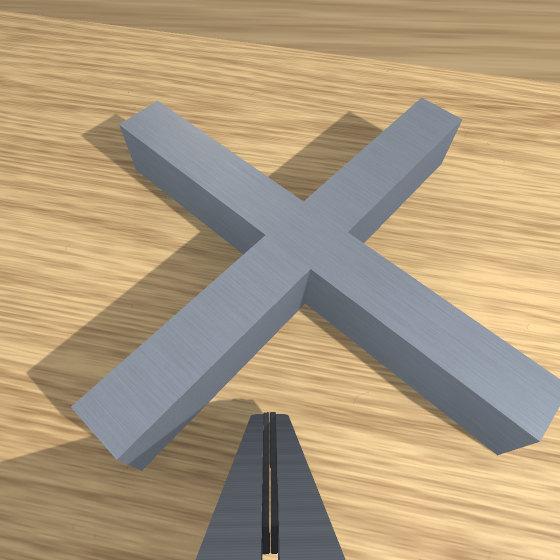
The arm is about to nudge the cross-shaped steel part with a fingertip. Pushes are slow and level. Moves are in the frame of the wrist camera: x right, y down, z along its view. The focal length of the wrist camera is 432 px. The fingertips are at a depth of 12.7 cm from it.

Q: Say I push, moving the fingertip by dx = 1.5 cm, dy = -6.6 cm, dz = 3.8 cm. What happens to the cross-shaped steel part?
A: It slides along with almost no turn.

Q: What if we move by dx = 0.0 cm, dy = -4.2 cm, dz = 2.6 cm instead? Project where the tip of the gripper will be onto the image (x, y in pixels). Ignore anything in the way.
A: (271, 280)
